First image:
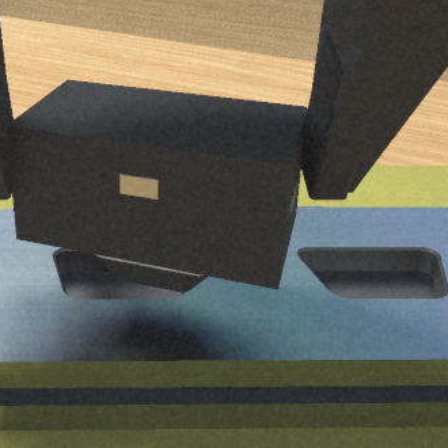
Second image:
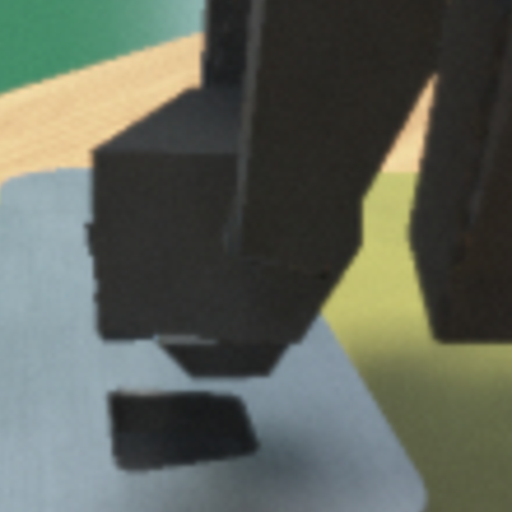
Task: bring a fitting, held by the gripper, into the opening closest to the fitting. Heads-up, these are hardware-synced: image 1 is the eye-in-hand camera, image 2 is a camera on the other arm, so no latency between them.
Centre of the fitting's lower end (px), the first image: [160, 271]
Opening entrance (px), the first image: [125, 271]
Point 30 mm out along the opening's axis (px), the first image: [125, 148]
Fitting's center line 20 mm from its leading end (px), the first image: [161, 184]
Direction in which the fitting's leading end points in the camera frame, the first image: [0.00, 0.91, 0.41]
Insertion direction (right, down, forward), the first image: [-0.01, 0.91, 0.41]
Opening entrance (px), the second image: [180, 425]
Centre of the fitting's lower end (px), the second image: [241, 358]
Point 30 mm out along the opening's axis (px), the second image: [174, 210]
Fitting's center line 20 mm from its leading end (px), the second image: [239, 219]
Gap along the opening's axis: 6.7 mm
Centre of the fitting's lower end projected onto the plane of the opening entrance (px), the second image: [242, 404]
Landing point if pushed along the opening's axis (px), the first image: [159, 298]
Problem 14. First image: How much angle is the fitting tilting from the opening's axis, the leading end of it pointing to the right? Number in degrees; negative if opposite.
+1
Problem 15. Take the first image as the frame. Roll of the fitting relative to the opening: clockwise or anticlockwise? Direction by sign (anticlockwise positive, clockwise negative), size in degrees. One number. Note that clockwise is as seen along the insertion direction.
-20
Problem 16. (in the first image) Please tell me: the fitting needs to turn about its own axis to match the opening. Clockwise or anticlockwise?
Anticlockwise
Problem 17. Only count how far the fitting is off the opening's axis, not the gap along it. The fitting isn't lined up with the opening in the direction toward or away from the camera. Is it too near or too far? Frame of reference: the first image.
Too near
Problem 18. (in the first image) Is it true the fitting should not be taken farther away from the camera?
No
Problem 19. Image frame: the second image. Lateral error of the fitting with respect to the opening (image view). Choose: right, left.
Right
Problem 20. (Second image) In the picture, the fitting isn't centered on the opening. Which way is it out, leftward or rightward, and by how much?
Rightward, 8.7 mm
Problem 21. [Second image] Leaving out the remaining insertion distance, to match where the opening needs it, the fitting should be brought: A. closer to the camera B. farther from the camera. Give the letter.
A
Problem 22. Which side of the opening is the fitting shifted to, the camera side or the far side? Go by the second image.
The far side, 8.1 mm.
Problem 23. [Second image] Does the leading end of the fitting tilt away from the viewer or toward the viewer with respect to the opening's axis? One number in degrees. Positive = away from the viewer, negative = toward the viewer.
+1
